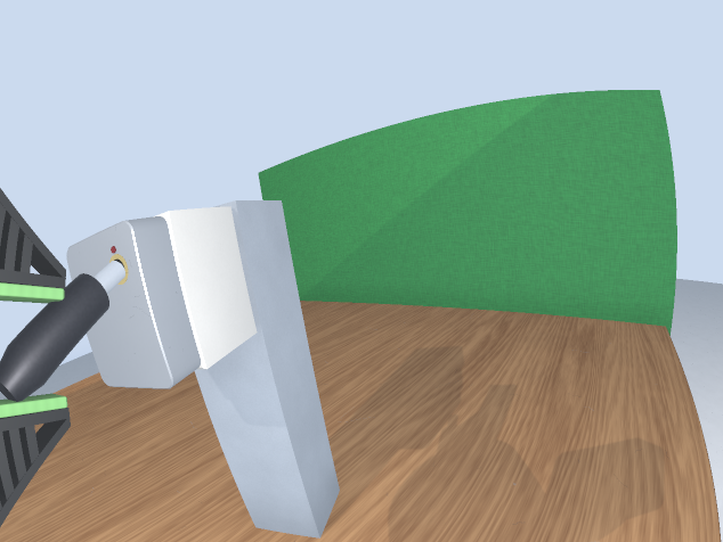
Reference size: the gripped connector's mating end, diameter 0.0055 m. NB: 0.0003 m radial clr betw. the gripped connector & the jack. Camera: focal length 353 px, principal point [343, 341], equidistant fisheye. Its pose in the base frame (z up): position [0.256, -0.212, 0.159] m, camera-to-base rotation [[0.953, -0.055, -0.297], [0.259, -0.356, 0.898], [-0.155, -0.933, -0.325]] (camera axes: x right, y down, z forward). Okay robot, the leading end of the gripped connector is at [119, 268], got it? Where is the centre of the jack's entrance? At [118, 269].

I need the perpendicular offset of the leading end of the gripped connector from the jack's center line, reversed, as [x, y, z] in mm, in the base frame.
[-8.7, 0.0, -0.1]
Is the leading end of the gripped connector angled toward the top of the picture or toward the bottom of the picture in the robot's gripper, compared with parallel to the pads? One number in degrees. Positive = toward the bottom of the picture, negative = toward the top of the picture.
-41
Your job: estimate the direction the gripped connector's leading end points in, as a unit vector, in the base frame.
[-0.02, 0.94, 0.35]
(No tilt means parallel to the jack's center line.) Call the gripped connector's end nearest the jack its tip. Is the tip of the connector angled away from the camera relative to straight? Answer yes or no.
yes
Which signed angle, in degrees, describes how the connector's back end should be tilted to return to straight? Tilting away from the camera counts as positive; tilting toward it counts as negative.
+2°
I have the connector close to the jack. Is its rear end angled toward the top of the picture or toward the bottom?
Bottom
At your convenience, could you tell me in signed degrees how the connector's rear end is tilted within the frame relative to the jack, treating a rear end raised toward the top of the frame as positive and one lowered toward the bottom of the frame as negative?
-20°
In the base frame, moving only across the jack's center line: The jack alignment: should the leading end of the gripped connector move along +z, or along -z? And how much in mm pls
0.1 mm -z
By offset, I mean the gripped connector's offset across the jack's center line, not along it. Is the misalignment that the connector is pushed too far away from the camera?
No
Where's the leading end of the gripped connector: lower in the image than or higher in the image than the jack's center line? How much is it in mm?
0.3 mm higher
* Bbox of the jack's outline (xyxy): [112, 259, 125, 279]
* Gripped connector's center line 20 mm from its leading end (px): [68, 317]
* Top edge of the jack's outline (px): [116, 259]
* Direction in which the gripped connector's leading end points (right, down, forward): [0.17, -0.66, 0.73]
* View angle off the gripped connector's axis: 53°
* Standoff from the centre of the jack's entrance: 6.5 mm
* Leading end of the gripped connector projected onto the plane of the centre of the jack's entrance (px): [137, 263]
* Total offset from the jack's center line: 8.7 mm
